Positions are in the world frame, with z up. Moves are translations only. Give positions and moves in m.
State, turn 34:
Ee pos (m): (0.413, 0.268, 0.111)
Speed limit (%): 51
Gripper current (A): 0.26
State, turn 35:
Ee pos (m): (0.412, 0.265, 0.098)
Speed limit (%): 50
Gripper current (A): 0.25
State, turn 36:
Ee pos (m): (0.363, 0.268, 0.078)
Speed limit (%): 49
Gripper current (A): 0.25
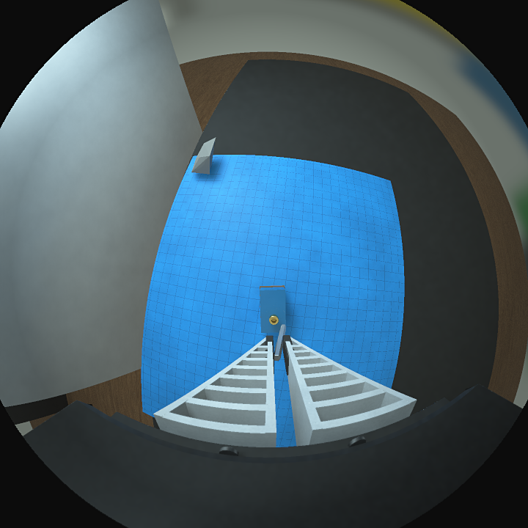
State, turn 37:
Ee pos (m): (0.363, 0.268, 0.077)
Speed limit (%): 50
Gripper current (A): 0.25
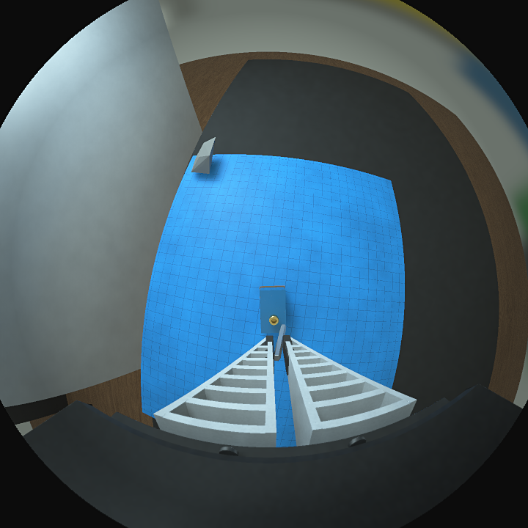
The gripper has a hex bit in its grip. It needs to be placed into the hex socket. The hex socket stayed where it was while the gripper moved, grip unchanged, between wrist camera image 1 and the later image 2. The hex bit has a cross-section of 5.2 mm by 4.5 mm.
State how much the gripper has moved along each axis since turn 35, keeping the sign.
(-0.049, 0.003, -0.021)
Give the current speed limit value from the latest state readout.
50%
